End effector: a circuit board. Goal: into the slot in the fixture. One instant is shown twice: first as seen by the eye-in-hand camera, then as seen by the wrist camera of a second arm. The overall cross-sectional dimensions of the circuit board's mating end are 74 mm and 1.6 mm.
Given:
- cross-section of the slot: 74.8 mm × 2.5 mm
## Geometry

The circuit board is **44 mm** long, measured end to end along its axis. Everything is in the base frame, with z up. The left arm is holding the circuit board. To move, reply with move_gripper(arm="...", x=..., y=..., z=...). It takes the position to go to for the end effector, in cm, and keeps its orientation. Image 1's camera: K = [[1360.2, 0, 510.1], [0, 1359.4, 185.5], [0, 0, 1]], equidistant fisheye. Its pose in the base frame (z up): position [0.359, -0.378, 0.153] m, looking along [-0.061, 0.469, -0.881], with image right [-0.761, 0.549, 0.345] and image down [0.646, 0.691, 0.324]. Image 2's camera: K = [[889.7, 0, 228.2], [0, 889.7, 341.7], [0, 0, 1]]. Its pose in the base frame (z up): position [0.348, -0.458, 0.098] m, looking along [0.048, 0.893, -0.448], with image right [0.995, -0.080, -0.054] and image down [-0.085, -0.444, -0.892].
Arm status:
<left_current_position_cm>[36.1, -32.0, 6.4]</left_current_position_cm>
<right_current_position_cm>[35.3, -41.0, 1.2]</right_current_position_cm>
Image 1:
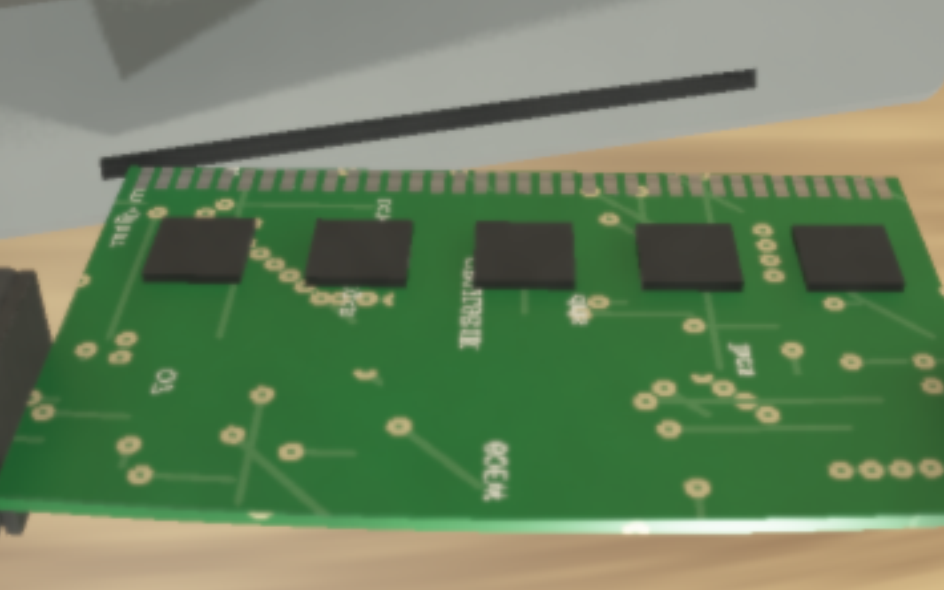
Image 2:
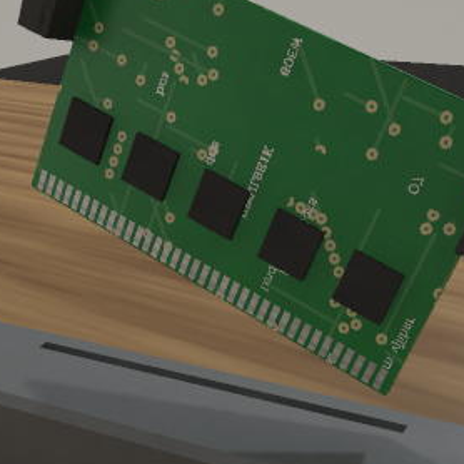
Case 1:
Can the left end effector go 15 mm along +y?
move_gripper(arm="left", x=36.1, y=-30.5, z=6.4)
